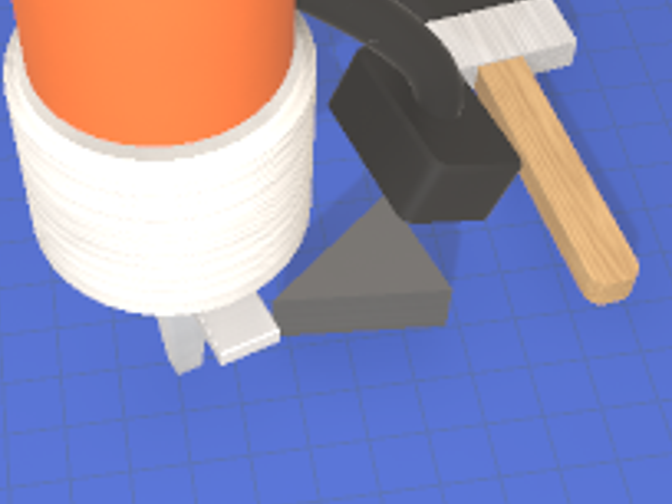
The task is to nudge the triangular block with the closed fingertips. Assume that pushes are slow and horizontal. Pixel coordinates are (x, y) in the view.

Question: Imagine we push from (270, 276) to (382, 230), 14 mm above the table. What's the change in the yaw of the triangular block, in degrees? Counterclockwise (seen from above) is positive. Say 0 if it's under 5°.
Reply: -15
